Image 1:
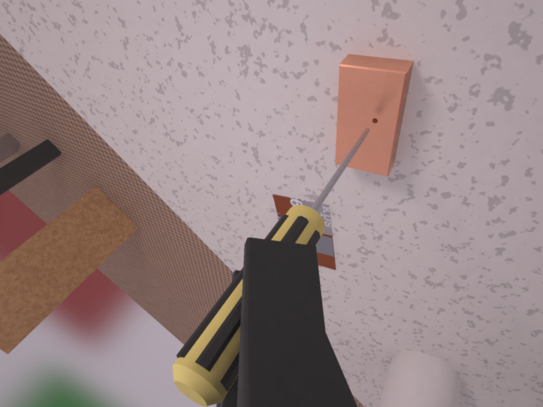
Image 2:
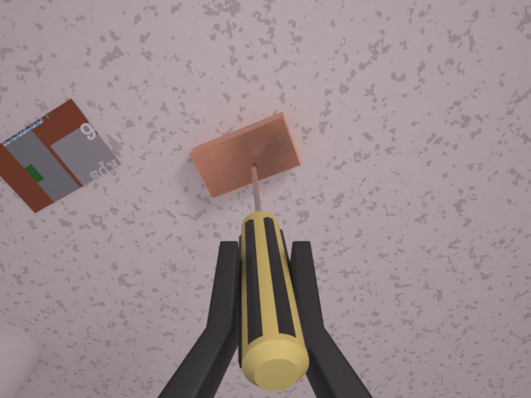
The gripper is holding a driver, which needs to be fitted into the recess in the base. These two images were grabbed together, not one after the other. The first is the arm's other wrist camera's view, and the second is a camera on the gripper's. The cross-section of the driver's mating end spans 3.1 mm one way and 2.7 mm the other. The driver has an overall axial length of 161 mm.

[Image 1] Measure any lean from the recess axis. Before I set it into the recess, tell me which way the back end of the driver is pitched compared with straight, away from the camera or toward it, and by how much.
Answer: Toward the camera by 3.8°

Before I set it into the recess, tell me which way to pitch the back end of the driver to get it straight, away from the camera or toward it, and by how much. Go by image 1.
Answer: Away from the camera by 3.8°

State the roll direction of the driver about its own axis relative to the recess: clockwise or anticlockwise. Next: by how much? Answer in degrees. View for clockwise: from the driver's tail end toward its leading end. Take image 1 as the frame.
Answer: Can't tell exactly from this view: somewhere between 64.0 degrees clockwise and 15.0 degrees clockwise. I'd look again from closer, or from another side.

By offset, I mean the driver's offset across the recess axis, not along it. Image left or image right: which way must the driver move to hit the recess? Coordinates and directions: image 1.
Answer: Image right

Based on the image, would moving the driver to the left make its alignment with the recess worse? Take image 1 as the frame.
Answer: Yes
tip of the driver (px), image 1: (367, 129)
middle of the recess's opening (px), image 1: (375, 120)
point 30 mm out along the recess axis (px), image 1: (358, 148)
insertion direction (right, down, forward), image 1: [0.47, -0.64, 0.61]
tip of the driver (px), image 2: (253, 168)
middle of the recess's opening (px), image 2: (254, 164)
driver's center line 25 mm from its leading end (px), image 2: (255, 181)
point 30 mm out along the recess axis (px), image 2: (253, 180)
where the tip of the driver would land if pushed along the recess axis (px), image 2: (254, 163)
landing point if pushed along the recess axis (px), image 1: (373, 120)
